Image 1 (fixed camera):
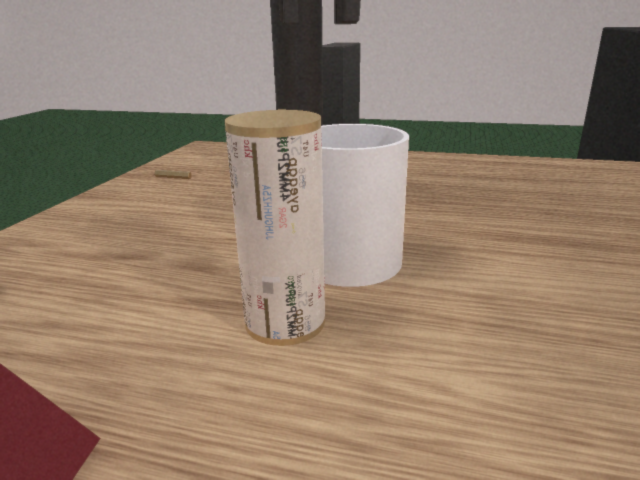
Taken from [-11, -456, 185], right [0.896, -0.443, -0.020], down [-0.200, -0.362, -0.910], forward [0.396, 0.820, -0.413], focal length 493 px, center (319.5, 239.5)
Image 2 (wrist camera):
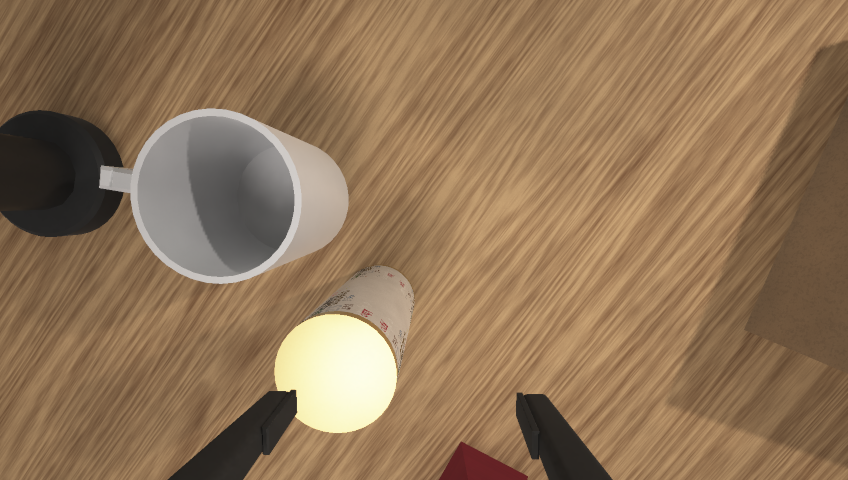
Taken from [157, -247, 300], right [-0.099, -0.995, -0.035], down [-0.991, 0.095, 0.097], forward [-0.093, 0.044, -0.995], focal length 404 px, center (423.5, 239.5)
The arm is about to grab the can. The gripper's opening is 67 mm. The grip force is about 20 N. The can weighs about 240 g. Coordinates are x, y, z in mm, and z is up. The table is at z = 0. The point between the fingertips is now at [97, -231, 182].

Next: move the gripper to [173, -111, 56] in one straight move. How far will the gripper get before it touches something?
About 133 mm

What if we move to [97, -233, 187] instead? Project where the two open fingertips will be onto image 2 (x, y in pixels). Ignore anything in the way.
[297, 408] and [526, 411]

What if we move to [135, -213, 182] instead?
[223, 285] and [446, 286]

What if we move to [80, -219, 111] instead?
[327, 364] and [465, 365]

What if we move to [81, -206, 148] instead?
[270, 403] and [439, 405]

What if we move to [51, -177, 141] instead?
[219, 467] and [376, 470]
